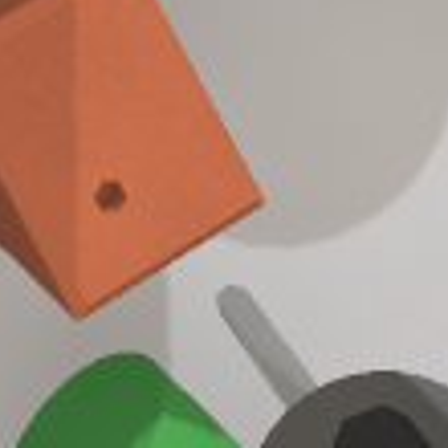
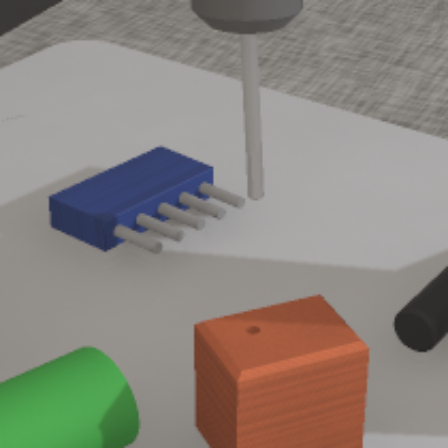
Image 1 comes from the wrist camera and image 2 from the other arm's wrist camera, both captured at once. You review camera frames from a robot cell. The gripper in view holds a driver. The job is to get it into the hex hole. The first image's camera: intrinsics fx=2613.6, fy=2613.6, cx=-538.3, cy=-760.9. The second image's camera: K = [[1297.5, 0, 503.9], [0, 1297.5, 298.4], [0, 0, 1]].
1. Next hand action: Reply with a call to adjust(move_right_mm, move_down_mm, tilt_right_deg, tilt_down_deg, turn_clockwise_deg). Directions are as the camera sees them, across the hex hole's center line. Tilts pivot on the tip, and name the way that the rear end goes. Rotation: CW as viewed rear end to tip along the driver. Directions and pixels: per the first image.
adjust(0.7, 0.2, 7, -4, -15)
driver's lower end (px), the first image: (232, 300)
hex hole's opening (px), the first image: (110, 197)
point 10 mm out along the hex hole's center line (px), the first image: (150, 229)
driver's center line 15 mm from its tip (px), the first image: (288, 378)
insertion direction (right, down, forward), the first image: [-0.12, 0.07, 0.99]
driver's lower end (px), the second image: (256, 197)
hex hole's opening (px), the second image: (252, 330)
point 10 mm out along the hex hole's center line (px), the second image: (253, 287)
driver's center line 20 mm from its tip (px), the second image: (251, 95)
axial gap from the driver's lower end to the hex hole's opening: 29.7 mm
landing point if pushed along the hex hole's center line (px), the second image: (254, 328)
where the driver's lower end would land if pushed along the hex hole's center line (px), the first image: (103, 195)
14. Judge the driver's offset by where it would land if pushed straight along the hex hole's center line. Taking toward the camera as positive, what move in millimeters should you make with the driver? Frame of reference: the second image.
0.7 mm
